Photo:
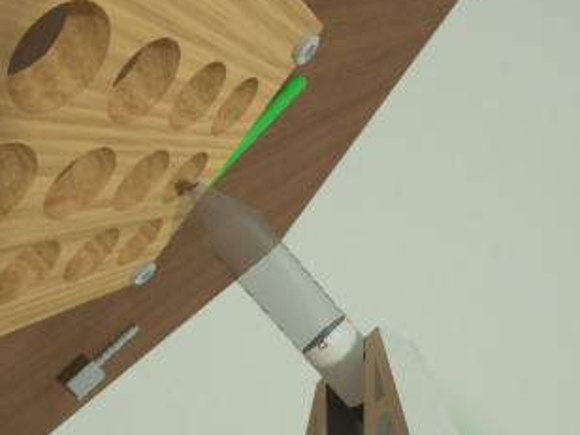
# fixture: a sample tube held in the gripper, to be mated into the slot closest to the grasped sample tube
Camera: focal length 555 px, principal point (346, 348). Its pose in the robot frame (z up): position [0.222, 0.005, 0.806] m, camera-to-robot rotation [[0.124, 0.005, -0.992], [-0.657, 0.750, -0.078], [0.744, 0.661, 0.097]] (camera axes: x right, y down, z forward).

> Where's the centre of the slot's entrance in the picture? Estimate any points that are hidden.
(185, 178)

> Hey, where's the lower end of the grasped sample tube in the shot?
(194, 186)

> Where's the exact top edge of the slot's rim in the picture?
(206, 153)

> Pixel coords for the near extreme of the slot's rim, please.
(176, 170)

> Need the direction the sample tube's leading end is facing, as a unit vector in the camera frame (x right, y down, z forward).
[-0.65, -0.74, -0.18]

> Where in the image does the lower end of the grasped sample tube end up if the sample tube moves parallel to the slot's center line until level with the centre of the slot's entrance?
(185, 178)

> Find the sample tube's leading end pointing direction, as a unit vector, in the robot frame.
[0.10, -0.12, -0.99]

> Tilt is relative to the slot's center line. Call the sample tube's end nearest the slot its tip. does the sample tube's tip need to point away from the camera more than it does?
yes

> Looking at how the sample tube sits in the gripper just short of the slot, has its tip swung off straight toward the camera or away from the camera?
Its tip has swung 5° toward the camera.

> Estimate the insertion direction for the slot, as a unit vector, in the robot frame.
[0.00, 0.00, -1.00]

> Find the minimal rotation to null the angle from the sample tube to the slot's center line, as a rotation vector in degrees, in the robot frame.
[7, 6, 0]

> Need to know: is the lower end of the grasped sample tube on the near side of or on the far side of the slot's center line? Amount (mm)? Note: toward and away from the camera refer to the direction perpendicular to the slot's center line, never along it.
Far side, 0.1 mm

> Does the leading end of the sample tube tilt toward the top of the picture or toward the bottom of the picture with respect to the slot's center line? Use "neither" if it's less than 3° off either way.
Up
